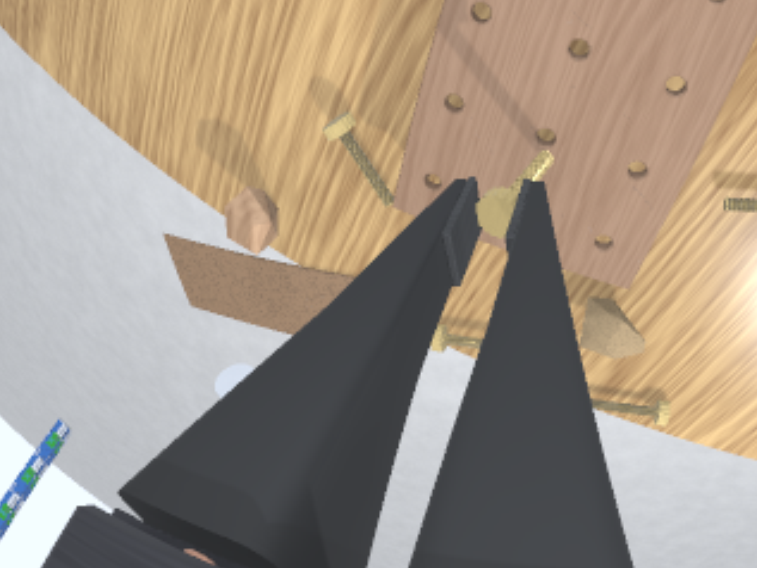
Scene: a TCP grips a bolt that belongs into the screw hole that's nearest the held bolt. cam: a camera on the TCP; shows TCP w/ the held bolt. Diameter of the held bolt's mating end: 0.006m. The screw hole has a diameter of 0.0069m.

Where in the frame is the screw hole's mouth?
(545, 138)

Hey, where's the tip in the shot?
(545, 157)

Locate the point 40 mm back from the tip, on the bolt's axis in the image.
(502, 211)

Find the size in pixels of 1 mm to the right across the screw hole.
2.8

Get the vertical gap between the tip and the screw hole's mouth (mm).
3.0 mm

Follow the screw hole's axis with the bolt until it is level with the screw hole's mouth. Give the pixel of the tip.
(547, 154)

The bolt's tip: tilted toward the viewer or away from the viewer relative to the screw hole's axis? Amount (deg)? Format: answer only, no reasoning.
0°

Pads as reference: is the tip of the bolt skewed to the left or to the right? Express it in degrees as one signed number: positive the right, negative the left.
+11

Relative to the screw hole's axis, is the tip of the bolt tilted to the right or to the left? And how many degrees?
Right, 12°

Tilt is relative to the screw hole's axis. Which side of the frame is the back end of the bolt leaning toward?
Left

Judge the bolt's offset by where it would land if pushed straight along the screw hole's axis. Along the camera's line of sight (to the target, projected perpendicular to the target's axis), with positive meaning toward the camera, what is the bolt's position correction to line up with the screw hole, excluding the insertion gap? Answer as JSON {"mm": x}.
{"mm": 5.9}

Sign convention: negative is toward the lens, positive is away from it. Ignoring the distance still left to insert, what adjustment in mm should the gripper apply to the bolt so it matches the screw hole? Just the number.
-5.9
